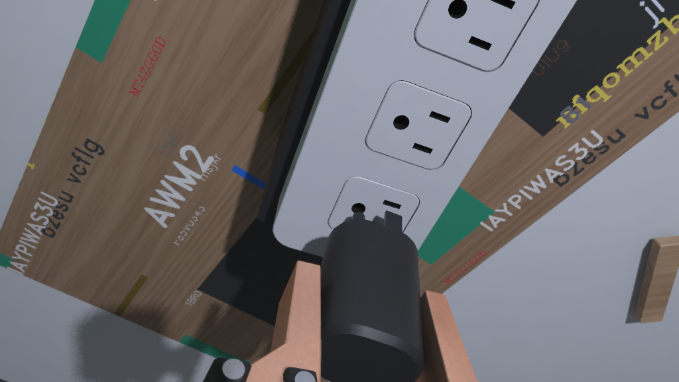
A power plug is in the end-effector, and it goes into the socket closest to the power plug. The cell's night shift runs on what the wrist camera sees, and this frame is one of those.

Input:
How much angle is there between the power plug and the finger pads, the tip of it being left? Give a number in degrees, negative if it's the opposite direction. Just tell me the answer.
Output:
-9

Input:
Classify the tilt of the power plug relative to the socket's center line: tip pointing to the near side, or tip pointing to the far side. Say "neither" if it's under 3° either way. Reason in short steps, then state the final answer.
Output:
If it were straight, the power plug would be seen about 39° from end-on
It's seen about 37° from end-on
Its tail end leans 39 - 37 = 2° to the near side, so its tip points to the far side
Final answer: neither

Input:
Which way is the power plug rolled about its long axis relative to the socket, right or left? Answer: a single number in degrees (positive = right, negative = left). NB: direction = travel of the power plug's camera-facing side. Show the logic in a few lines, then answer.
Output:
Across its tip, its midline runs from (353, 214) to (393, 229)
Matched to the socket, that would run from (353, 214) to (393, 229)
So it's rolled about 0°
Final answer: 0

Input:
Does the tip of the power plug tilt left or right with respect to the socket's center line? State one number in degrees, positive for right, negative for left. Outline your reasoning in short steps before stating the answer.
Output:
Tip at (373, 221)
50 mm back along its center line: (365, 330)
If it were straight, that would be at (380, 333)
The difference has a component of 14.5 px left
At about 3.56 px/mm, that's 14.5 / 3.56 = 4.1 mm
Its tail end leans asin(4.1 / 50) = 5° that way, so its tip points right
Final answer: +5
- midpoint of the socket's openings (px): (372, 213)
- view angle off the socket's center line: 38°
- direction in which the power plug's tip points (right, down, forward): [0.11, -0.55, 0.83]
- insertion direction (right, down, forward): [0.02, -0.57, 0.82]
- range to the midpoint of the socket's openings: 17.4 cm
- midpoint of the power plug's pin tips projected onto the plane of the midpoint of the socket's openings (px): (372, 212)
